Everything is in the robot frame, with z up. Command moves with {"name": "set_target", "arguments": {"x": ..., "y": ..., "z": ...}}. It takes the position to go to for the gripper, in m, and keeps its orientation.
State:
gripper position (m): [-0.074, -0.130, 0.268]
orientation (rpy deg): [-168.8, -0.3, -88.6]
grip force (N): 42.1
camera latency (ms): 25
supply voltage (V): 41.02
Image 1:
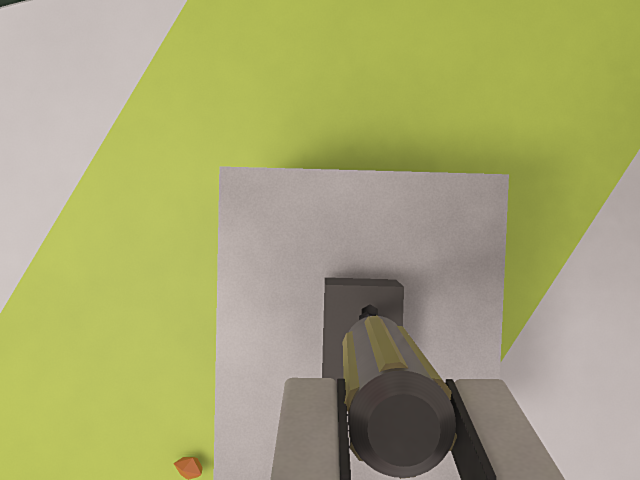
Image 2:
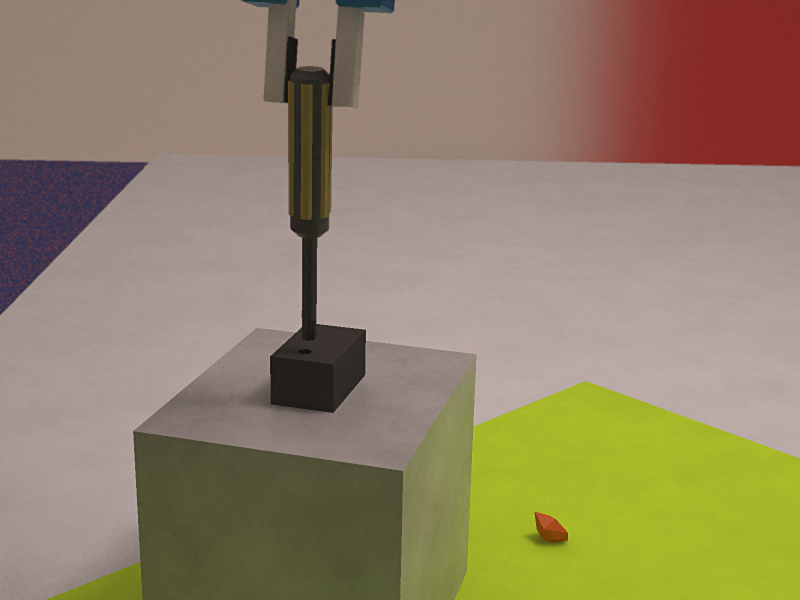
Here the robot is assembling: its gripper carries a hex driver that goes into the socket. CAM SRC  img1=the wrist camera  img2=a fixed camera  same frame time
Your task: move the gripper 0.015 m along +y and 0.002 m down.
{"name": "set_target", "arguments": {"x": -0.074, "y": -0.115, "z": 0.266}}
